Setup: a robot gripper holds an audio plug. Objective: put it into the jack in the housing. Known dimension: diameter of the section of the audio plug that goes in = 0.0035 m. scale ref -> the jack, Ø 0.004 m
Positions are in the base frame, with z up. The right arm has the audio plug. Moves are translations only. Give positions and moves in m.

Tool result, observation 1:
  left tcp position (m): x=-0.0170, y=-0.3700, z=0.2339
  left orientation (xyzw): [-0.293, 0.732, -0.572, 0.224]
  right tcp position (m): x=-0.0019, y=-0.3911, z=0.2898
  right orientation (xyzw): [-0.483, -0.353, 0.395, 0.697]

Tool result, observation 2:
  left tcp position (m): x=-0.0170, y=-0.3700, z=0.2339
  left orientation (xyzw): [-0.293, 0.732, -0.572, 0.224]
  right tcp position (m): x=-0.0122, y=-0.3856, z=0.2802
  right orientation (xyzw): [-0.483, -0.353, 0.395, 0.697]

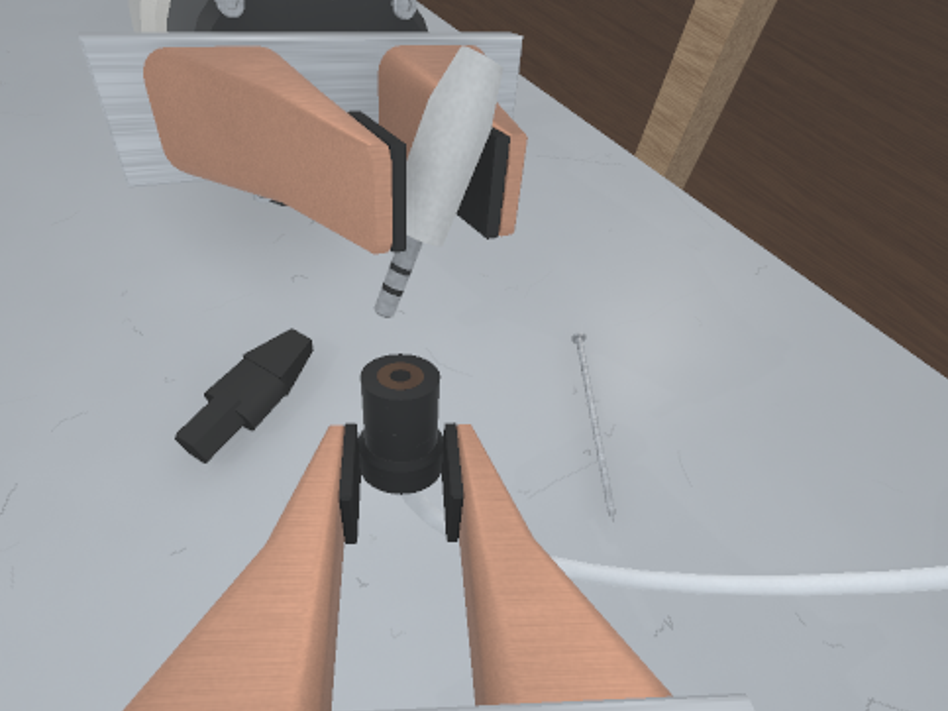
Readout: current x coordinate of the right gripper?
-0.0122
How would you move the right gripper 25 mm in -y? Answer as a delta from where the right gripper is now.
x=0.0000, y=-0.0250, z=0.0000
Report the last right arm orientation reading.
[-0.483, -0.353, 0.395, 0.697]
